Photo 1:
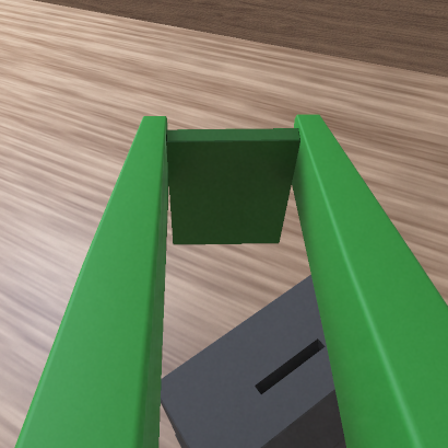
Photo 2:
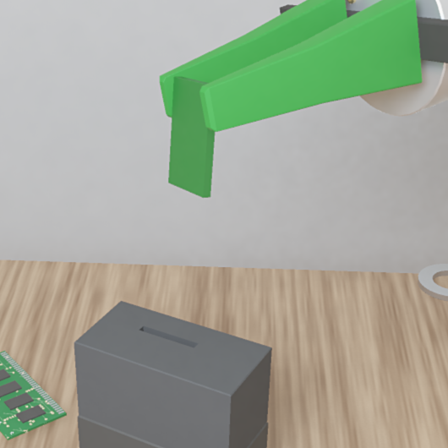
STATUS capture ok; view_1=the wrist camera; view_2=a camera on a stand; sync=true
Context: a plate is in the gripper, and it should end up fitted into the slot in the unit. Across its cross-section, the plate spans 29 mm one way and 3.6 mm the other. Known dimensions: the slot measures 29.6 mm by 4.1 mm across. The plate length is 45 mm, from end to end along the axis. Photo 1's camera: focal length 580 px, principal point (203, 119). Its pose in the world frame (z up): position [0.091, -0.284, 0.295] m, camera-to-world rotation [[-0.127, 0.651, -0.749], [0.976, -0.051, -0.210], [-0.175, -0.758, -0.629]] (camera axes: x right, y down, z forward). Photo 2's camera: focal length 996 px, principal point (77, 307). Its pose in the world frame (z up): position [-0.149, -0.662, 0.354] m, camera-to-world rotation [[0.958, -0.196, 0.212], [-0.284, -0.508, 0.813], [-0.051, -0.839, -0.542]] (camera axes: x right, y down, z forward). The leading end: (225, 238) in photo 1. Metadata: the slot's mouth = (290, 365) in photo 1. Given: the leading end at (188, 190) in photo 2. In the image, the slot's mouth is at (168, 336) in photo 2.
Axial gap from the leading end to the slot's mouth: 80.2 mm
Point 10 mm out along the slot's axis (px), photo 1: (288, 352)
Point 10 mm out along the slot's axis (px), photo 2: (168, 318)
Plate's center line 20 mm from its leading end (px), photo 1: (228, 198)
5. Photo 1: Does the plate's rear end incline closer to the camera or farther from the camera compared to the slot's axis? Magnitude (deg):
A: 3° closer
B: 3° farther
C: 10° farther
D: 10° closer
D
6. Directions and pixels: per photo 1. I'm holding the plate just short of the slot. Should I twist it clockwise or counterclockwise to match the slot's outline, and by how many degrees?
Counterclockwise, 32 degrees.
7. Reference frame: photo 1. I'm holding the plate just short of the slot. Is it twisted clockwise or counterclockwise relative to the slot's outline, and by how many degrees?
Clockwise, 32 degrees.
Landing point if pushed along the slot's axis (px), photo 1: (259, 378)
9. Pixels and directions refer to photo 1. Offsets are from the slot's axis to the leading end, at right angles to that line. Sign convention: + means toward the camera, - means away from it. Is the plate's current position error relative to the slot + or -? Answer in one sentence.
The error is +.
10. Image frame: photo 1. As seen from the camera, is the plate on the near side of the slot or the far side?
near
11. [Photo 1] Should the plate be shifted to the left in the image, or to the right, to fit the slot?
It should be shifted to the right.
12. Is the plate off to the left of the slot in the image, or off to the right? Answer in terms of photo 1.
It's off to the left.
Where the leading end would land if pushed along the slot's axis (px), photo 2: (187, 347)
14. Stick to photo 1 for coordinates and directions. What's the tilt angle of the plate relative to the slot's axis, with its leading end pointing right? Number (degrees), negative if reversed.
-9
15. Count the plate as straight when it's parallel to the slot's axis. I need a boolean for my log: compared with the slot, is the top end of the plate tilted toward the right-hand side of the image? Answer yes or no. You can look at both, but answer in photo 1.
yes
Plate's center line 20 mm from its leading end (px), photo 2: (191, 142)
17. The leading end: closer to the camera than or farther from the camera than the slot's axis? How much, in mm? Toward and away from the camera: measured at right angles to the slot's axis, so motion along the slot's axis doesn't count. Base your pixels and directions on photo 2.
8.6 mm closer
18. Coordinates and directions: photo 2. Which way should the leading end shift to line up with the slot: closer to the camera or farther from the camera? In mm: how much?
8.6 mm farther
